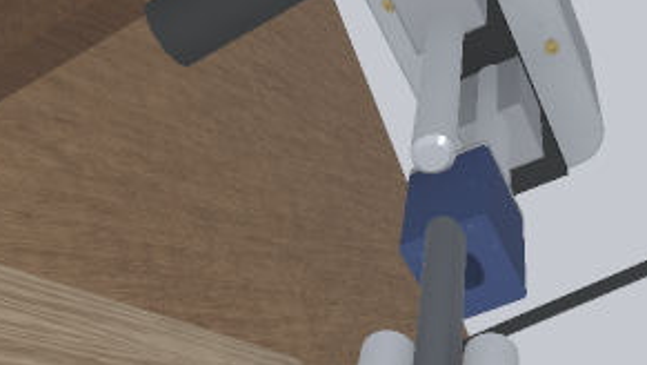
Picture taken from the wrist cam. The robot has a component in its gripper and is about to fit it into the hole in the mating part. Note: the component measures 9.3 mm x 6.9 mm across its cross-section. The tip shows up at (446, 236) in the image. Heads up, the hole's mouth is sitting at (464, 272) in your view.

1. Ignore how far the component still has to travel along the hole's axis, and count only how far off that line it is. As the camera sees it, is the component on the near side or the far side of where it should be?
the near side
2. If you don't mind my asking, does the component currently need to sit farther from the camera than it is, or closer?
farther
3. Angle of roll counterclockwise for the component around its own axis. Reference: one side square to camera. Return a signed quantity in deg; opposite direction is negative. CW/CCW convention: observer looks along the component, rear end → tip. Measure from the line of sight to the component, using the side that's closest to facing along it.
29
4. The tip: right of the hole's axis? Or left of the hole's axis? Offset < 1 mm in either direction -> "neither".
left
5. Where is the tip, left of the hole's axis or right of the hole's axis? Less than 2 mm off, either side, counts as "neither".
left
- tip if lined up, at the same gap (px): (463, 295)
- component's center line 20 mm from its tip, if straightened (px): (442, 296)
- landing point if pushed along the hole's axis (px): (448, 213)
